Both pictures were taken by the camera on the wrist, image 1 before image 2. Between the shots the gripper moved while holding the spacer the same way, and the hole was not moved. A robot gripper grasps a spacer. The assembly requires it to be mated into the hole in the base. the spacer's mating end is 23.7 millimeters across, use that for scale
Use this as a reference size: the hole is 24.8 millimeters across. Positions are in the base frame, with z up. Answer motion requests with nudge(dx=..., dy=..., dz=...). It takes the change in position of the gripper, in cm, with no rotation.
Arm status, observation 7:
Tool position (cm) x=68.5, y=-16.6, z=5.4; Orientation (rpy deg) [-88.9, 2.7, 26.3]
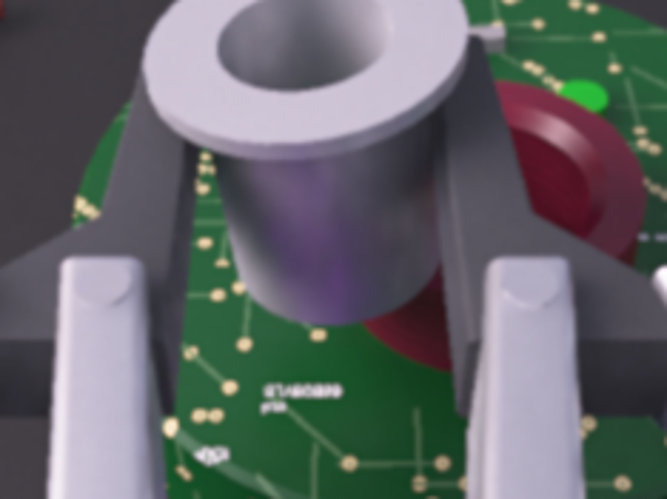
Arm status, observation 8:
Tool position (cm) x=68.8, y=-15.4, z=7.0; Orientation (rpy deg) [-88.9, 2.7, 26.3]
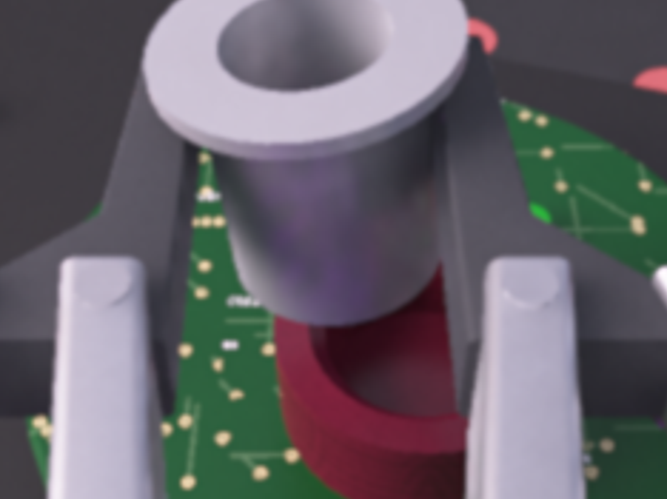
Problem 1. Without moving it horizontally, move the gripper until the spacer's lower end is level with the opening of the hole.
nudge(dx=0.0, dy=0.0, dz=-1.7)
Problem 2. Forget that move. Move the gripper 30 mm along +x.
nudge(dx=3.0, dy=0.0, dz=0.0)
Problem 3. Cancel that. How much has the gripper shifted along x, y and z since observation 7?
x=0.3, y=1.2, z=1.6
